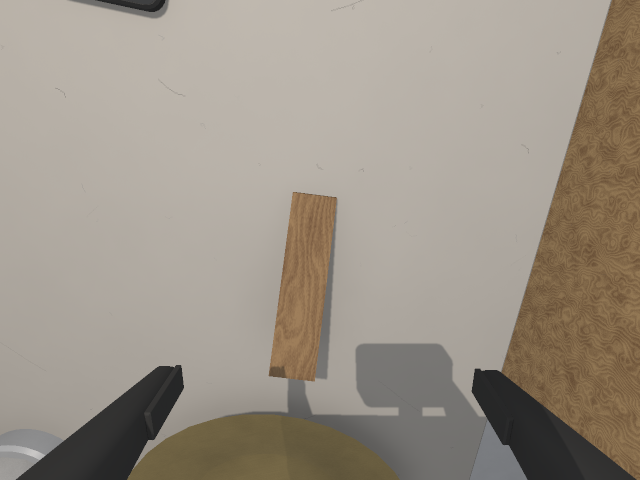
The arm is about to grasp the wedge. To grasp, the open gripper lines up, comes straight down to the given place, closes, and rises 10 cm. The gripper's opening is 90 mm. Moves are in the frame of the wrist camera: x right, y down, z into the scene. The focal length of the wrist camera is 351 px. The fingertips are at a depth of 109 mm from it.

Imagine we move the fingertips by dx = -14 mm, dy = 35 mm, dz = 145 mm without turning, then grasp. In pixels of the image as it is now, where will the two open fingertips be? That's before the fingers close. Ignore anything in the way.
[242, 347] and [366, 348]

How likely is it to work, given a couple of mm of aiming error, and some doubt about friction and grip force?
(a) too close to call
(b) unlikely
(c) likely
c

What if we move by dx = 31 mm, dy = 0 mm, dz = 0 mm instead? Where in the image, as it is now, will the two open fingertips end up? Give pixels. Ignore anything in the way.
[281, 376] and [571, 379]

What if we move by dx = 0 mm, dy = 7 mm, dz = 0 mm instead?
[183, 398] and [472, 402]

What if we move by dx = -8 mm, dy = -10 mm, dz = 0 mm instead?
[157, 343] and [447, 347]
